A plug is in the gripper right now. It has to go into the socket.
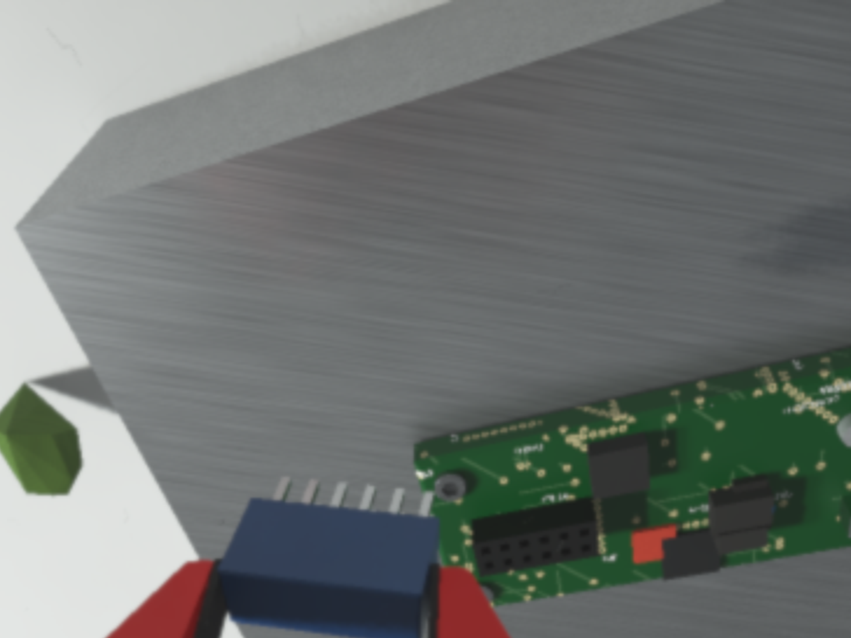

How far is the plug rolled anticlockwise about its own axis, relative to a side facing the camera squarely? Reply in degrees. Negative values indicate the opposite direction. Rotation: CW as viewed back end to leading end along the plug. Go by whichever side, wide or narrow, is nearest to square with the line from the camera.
18
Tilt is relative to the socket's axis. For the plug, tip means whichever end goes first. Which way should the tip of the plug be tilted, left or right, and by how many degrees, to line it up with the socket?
Left, 9 degrees
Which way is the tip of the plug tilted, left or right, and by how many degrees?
Right, 9 degrees
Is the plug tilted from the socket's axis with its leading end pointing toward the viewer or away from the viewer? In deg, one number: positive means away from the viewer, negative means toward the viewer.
-2
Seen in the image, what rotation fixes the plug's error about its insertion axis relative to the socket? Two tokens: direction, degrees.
anticlockwise 15
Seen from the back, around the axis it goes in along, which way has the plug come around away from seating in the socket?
Clockwise
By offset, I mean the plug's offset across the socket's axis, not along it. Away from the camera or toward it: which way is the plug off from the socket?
toward
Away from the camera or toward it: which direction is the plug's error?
Toward the camera.
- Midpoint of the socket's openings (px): [536, 550]
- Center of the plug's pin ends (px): [358, 499]
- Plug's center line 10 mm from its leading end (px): [339, 554]
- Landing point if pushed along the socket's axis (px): [373, 357]
